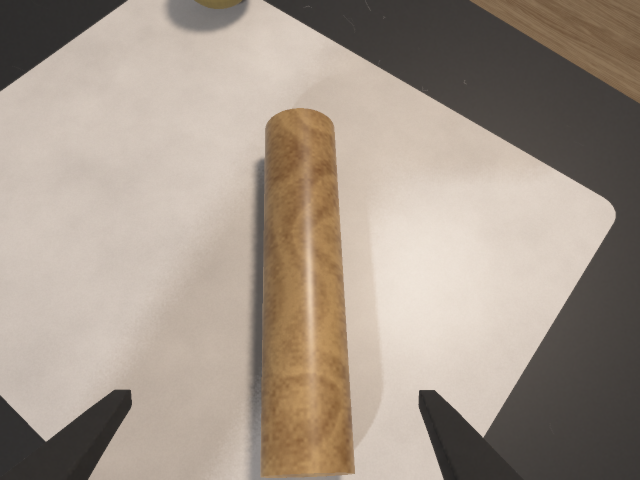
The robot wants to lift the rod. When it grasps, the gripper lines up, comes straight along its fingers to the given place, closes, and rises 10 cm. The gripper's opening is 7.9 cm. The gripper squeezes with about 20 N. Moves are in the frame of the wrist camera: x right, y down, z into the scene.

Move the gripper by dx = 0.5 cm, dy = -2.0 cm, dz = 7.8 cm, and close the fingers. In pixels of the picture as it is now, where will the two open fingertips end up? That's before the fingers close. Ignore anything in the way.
[208, 295] and [394, 296]

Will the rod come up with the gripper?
No

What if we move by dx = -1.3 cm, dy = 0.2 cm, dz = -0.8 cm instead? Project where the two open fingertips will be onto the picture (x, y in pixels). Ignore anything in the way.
[70, 413] and [374, 413]
